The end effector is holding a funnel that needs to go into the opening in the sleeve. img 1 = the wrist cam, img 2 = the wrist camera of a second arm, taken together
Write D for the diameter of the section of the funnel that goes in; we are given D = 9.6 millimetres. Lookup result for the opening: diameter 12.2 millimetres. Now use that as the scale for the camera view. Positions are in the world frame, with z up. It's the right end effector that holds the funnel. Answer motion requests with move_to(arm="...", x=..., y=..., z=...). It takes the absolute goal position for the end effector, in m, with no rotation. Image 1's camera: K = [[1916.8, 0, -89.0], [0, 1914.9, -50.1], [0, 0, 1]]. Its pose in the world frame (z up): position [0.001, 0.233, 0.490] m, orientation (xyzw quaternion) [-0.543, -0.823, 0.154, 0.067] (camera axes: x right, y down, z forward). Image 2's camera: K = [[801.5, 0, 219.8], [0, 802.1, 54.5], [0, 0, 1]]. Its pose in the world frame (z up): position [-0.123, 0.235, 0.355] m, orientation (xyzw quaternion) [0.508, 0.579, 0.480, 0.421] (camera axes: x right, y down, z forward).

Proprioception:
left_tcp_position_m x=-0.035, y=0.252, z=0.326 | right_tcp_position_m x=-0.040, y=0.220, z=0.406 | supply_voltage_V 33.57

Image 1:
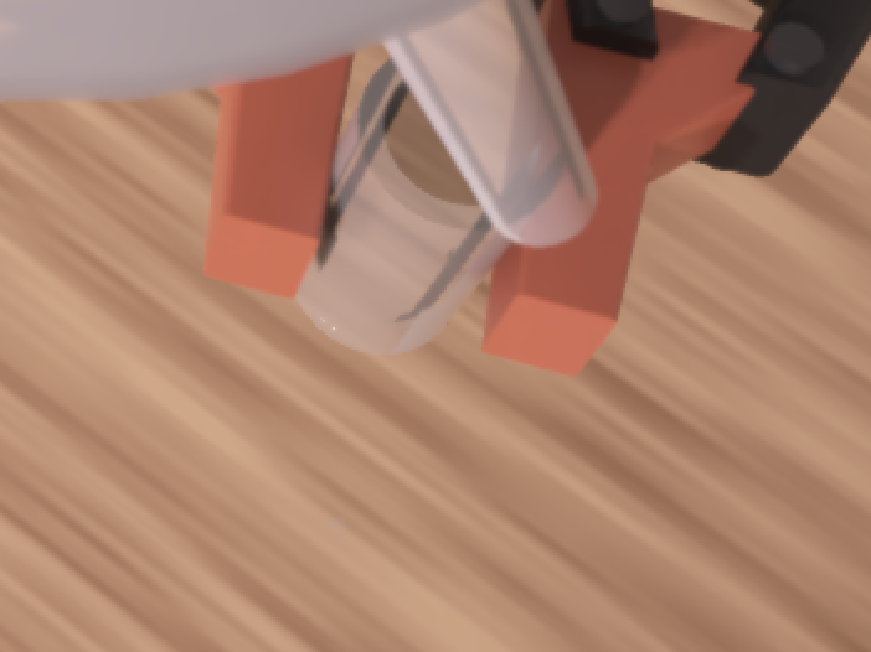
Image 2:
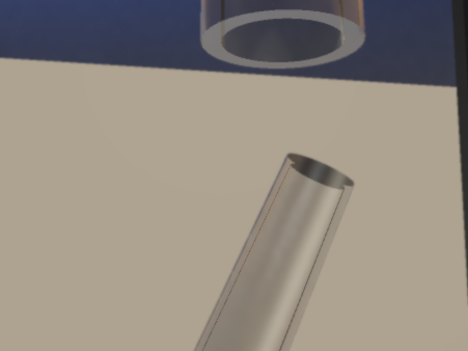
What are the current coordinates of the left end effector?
x=-0.035, y=0.252, z=0.326
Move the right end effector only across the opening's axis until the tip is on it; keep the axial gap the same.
move_to(arm="right", x=-0.048, y=0.215, z=0.405)
